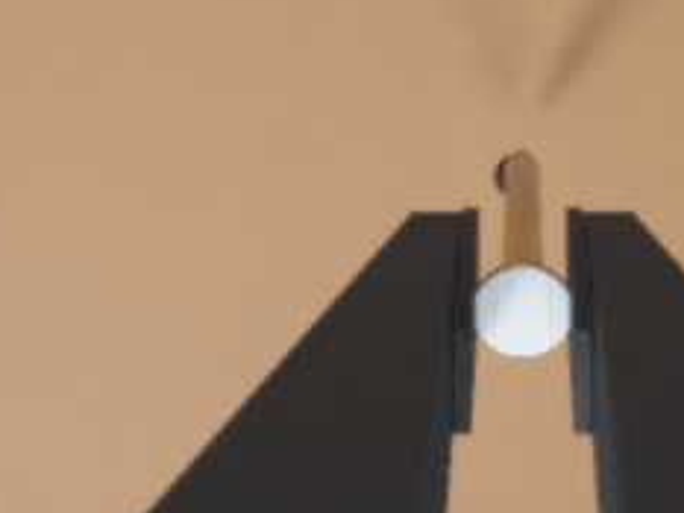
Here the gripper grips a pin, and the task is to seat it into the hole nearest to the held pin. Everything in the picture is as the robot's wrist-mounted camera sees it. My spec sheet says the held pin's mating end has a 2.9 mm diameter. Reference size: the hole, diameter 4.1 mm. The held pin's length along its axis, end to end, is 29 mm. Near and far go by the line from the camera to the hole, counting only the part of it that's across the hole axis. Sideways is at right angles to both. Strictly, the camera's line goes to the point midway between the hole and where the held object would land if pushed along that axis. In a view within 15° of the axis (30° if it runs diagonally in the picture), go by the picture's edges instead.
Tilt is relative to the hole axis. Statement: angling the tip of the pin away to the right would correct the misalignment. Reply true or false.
false

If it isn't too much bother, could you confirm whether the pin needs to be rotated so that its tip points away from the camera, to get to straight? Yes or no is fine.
No

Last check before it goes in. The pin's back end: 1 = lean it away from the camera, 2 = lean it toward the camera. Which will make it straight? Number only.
1

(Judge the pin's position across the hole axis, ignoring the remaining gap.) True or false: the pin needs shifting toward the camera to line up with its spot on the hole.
False

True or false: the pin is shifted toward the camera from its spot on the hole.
True
